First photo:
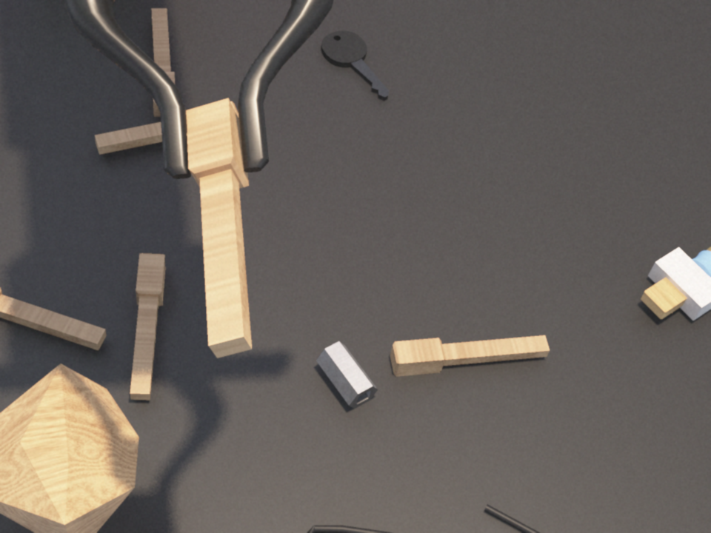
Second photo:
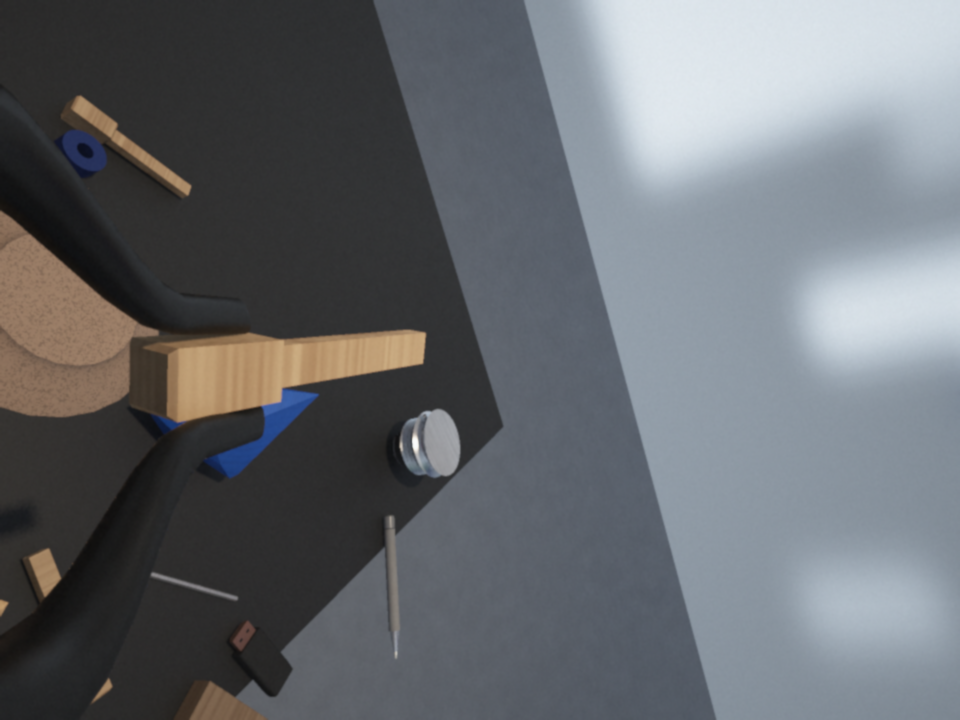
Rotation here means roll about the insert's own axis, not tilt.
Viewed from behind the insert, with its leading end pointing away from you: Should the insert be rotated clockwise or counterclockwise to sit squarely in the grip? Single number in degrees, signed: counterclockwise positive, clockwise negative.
15

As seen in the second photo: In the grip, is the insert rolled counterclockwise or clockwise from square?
clockwise
